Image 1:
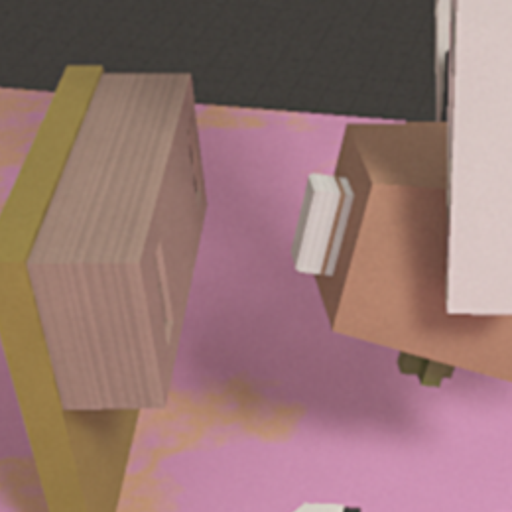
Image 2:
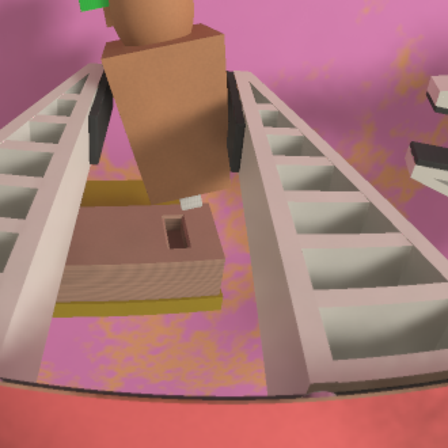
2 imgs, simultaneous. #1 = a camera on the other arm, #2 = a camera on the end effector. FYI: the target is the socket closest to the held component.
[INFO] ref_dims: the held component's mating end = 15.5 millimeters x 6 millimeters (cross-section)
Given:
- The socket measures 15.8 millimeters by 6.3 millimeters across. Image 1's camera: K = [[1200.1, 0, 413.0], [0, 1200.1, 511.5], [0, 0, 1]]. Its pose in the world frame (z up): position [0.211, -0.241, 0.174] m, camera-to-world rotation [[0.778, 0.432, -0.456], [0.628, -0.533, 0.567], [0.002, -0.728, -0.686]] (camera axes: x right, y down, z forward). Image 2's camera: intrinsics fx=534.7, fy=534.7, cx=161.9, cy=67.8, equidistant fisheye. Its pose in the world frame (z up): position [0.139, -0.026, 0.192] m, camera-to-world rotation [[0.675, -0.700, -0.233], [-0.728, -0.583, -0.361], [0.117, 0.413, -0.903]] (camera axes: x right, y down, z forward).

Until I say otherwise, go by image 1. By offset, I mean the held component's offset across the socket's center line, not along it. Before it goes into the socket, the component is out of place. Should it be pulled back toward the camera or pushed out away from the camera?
Pushed out
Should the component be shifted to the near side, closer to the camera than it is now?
No
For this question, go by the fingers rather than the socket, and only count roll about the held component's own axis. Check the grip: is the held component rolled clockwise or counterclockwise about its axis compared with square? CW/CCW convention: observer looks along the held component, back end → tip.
counterclockwise
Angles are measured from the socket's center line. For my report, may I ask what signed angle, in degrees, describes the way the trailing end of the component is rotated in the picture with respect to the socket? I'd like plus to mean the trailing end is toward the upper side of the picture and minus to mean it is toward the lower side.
-7°
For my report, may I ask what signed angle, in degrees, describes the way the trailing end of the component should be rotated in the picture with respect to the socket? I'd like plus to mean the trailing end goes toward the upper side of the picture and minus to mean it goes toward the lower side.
+7°
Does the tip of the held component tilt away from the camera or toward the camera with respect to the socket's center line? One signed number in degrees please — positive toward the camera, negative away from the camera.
19
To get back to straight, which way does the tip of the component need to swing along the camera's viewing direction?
Away from the camera
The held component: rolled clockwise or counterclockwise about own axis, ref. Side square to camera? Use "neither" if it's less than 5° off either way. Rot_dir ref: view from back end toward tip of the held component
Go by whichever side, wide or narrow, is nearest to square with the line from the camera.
counterclockwise
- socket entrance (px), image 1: (164, 293)
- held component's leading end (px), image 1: (302, 222)
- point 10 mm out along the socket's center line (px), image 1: (220, 292)
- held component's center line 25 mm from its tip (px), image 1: (438, 241)
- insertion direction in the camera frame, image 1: [-1.00, 0.01, -0.02]
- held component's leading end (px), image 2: (189, 198)
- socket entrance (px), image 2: (175, 231)
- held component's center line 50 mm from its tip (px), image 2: (156, 32)
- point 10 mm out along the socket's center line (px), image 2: (177, 209)
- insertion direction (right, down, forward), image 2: [-0.05, 0.91, 0.41]
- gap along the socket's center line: 25.6 mm
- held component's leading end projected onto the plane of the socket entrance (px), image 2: (183, 259)
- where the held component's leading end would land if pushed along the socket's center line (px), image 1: (152, 223)
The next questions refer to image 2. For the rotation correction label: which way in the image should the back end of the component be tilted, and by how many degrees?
Right, 15°
